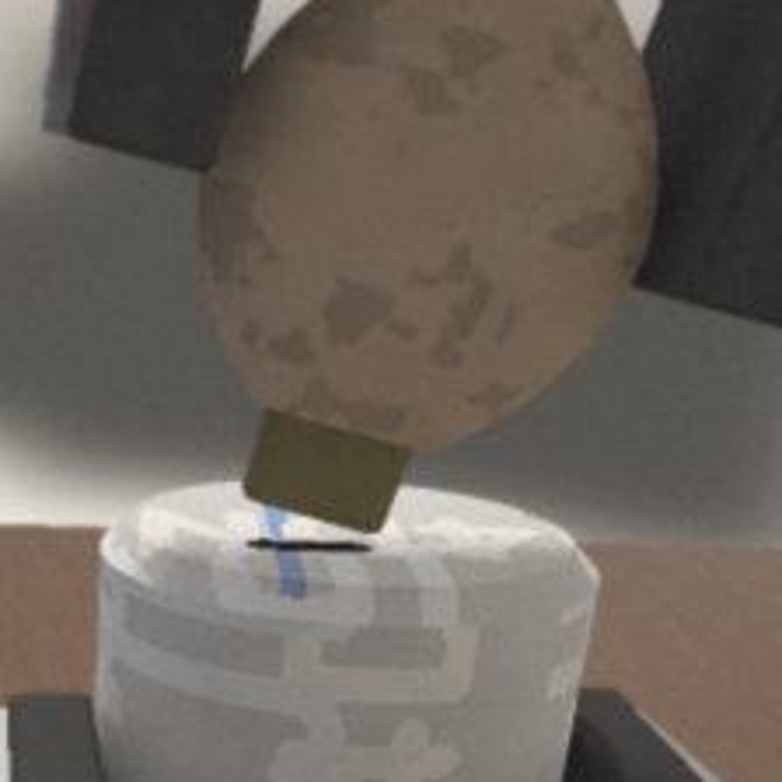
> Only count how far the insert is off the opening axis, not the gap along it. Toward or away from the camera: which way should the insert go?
Away from the camera
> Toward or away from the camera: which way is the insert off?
Toward the camera
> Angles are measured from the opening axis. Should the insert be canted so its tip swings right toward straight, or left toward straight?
Right
